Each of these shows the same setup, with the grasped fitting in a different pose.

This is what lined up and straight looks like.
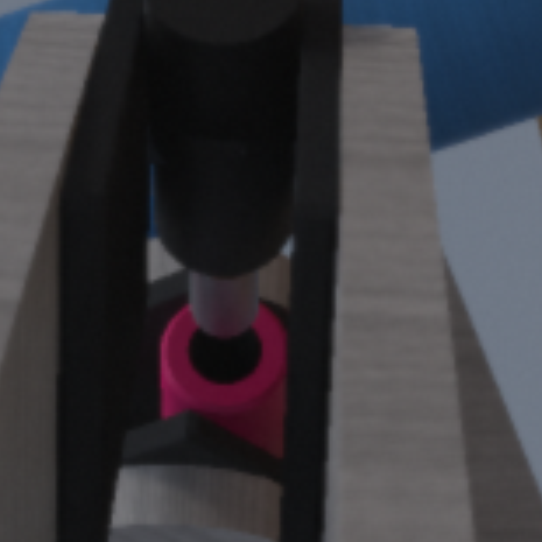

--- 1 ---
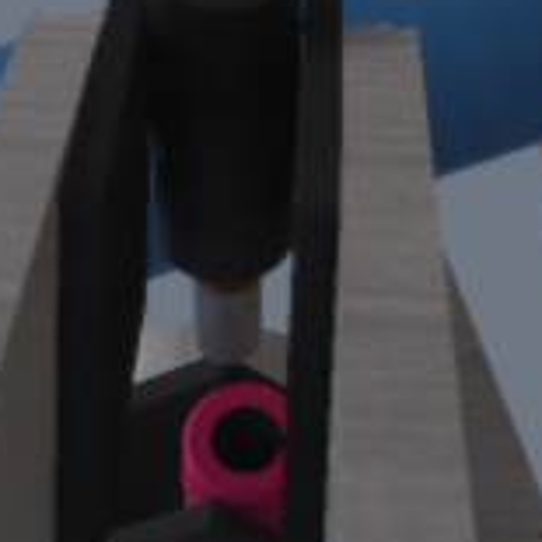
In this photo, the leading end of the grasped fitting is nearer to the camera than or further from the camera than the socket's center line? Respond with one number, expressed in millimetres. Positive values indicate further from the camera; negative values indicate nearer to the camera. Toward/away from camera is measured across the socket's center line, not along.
0.7
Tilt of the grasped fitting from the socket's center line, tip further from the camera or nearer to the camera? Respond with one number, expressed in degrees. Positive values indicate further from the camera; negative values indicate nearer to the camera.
-6.3
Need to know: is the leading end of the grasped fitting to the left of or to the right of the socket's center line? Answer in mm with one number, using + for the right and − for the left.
-1.2

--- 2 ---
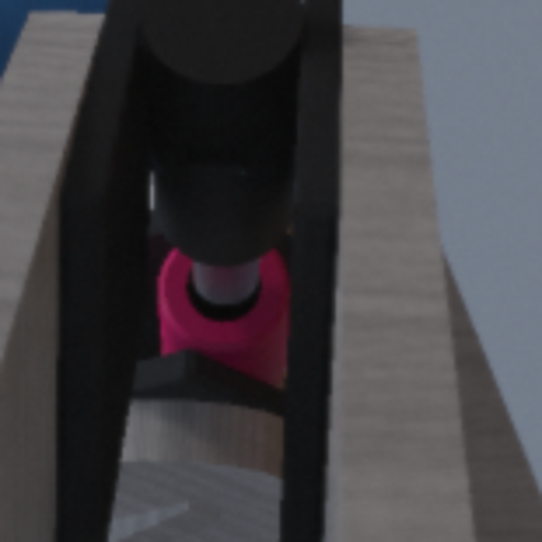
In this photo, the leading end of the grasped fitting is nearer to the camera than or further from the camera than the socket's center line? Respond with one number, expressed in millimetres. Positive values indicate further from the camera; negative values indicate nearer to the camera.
0.2
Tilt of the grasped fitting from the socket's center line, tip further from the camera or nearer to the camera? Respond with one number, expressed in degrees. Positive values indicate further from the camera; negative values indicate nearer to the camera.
0.5
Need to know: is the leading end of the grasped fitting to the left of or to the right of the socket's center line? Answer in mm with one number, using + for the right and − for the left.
0.1

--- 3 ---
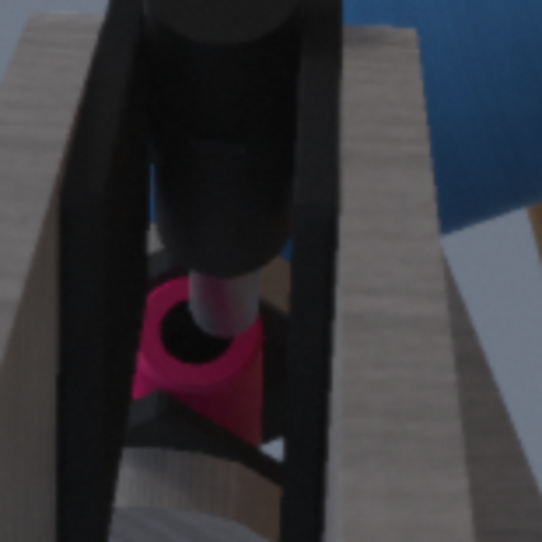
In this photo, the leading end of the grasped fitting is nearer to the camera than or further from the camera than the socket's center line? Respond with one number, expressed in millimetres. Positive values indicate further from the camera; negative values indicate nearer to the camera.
0.4
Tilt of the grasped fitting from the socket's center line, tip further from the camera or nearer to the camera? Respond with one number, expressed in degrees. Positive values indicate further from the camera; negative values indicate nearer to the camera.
3.1
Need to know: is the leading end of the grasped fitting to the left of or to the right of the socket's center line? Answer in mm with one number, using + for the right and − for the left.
1.8

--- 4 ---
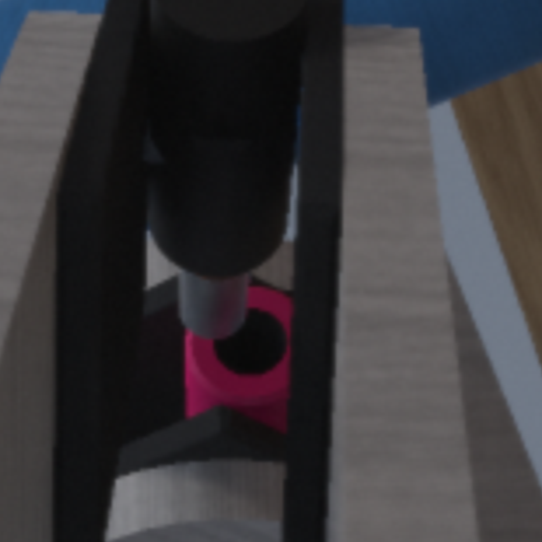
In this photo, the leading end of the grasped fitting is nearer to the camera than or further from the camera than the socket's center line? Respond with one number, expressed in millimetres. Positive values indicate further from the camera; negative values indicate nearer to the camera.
-0.3
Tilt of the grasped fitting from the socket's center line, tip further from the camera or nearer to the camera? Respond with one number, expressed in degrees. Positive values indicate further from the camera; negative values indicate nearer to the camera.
-0.5
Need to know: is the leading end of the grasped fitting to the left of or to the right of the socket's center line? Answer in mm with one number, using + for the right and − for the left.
-2.4

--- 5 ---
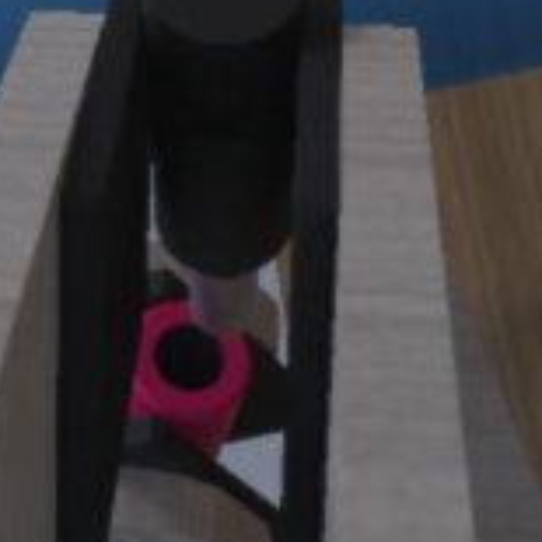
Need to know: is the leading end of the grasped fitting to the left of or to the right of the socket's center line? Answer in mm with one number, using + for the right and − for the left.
1.1

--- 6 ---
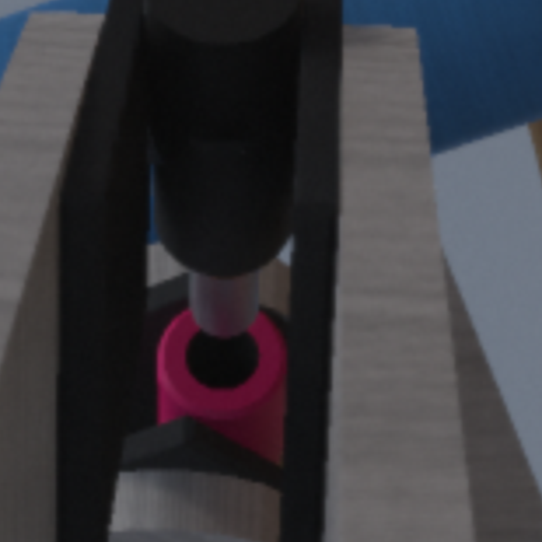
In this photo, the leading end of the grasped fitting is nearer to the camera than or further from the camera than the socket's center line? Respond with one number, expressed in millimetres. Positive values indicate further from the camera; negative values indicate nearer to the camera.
0.1
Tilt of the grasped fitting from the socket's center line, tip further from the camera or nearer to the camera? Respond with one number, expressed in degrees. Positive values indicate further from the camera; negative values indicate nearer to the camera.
0.1
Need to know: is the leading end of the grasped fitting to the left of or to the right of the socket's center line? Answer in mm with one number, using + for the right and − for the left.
0.2

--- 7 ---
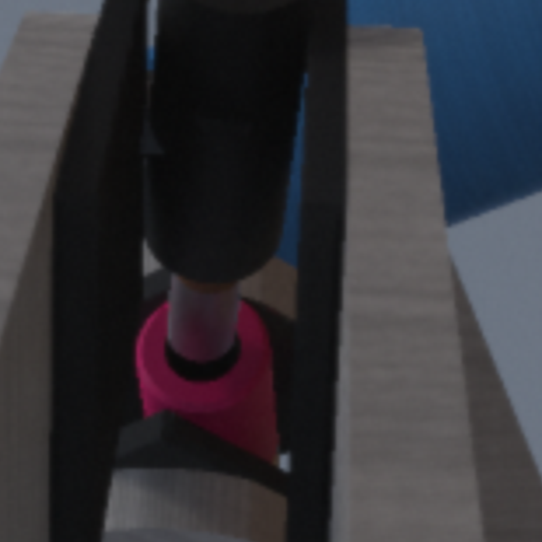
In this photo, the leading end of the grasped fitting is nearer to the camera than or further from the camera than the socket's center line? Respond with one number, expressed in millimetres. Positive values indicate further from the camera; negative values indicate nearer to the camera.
0.2
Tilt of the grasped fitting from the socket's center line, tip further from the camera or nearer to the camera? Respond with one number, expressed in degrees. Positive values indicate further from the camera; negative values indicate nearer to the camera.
-2.8
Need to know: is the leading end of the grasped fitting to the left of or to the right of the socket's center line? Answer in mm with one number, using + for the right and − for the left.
0.0
